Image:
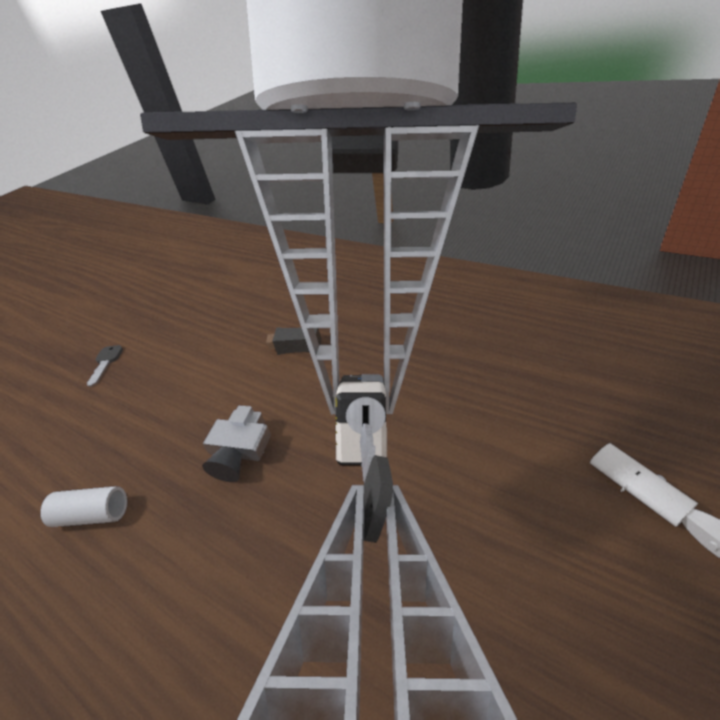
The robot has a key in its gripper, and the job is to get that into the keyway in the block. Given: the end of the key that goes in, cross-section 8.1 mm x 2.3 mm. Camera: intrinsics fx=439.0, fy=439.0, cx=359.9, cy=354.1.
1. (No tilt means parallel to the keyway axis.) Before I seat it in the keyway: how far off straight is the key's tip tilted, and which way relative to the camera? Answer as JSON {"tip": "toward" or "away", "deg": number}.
{"tip": "toward", "deg": 10}
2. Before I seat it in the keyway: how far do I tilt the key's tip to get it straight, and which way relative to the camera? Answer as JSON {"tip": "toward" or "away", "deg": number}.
{"tip": "away", "deg": 10}
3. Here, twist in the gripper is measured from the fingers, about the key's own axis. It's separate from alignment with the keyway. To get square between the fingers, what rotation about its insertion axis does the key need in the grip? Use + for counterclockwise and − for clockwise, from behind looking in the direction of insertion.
16°
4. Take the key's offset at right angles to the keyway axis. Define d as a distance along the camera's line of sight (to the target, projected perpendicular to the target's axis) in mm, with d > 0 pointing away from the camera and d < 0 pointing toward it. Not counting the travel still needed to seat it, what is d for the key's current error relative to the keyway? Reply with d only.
1
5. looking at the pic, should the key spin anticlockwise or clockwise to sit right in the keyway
anticlockwise
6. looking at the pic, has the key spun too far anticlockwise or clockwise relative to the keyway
clockwise
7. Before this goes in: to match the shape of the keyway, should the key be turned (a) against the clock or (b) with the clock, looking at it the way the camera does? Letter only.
a
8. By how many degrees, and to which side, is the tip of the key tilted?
5° to the left
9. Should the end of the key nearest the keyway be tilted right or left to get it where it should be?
right
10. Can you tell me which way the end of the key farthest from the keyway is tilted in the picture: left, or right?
Right
